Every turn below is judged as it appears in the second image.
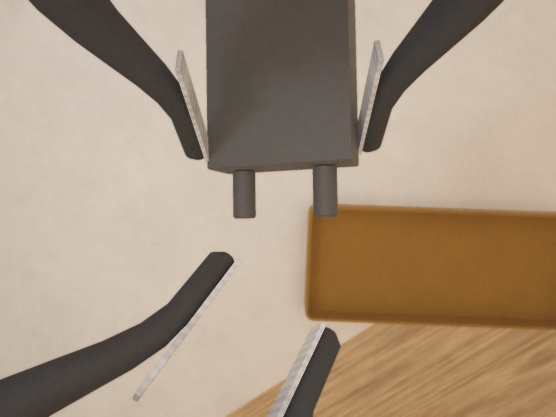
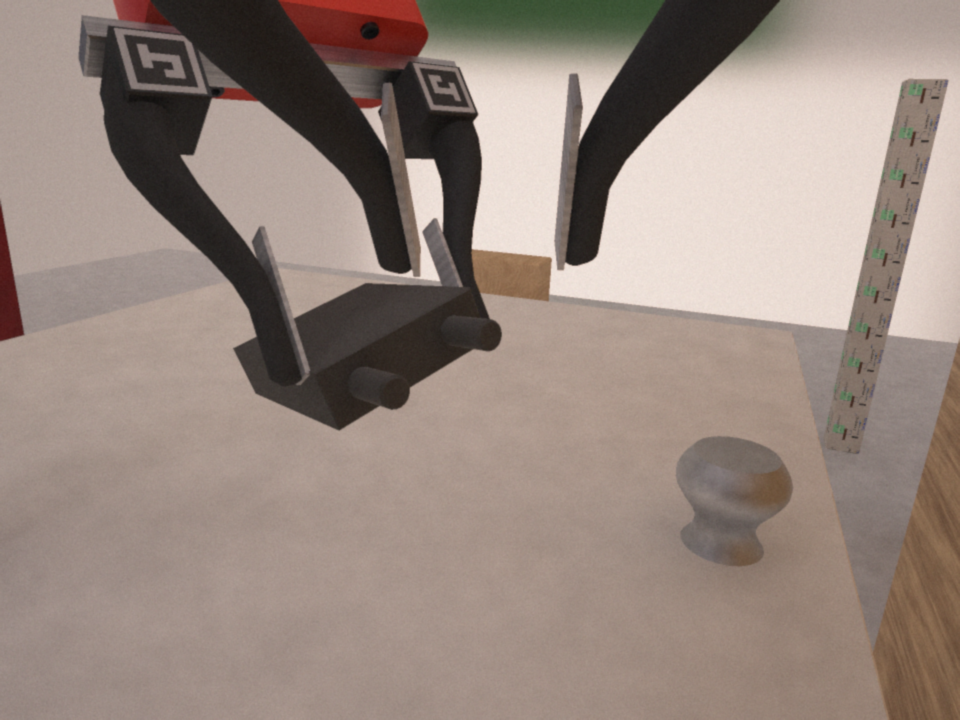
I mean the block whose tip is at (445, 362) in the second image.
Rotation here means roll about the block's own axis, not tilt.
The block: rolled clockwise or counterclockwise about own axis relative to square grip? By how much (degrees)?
18.4 degrees counterclockwise

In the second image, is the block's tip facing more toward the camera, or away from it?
toward
